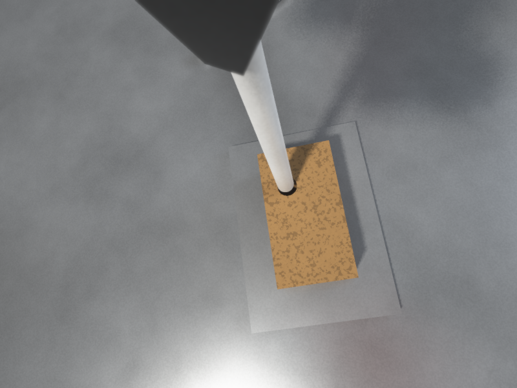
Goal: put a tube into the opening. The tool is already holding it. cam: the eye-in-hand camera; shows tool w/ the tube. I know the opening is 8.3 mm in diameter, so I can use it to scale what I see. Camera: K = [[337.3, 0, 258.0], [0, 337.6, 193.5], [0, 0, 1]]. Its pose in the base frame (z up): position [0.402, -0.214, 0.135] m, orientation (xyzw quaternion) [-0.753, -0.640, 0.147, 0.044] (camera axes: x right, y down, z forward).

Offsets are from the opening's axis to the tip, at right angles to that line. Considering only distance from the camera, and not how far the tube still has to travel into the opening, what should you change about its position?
Move it closer to the camera
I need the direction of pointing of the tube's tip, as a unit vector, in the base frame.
[0.00, 0.00, -1.00]
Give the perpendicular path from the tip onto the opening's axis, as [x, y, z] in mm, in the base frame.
[0.7, 0.5, 0.0]
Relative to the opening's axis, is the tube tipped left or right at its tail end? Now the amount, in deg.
0°
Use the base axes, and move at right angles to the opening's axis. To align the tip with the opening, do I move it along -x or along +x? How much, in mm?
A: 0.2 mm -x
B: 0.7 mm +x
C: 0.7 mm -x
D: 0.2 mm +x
B
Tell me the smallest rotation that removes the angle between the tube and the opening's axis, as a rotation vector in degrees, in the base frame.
[0, 0, 0]
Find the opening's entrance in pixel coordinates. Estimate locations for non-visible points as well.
(287, 186)
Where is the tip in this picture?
(285, 184)
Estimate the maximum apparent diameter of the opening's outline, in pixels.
20
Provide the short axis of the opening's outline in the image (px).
19
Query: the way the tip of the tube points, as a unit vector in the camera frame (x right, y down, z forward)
[0.17, 0.25, 0.95]
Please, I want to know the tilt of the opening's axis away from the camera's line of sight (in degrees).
17
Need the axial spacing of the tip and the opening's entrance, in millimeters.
1.2
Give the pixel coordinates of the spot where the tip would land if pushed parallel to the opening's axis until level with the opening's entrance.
(285, 184)
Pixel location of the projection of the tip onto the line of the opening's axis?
(286, 185)
